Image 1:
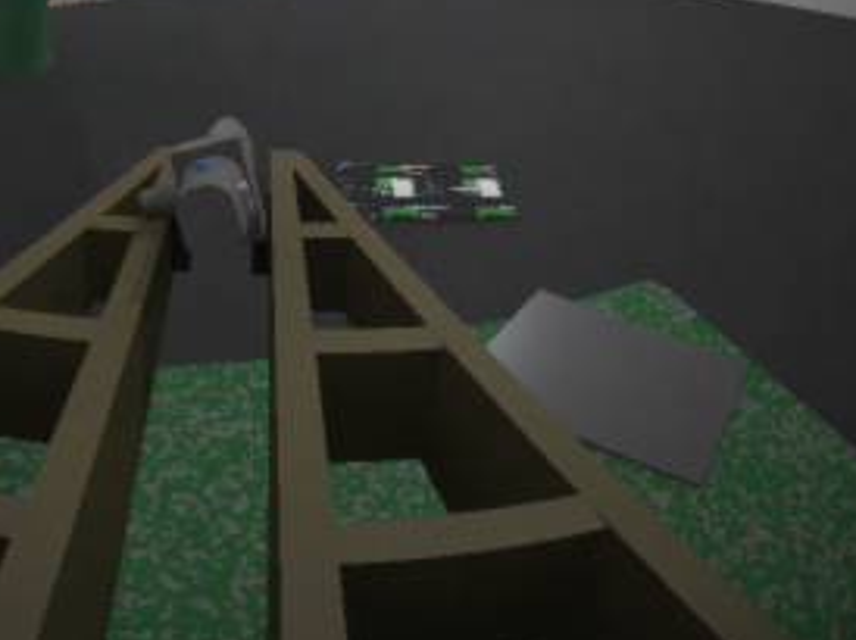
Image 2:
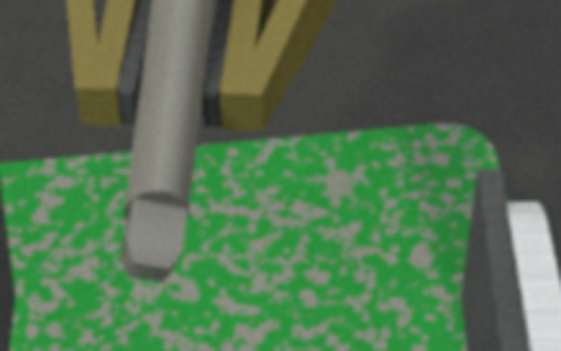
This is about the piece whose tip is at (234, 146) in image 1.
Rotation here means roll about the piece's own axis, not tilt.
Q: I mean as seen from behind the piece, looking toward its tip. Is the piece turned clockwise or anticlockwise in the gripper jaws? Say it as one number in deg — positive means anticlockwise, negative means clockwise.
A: 17

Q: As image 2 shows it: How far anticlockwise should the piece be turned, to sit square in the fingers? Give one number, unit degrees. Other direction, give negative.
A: 17
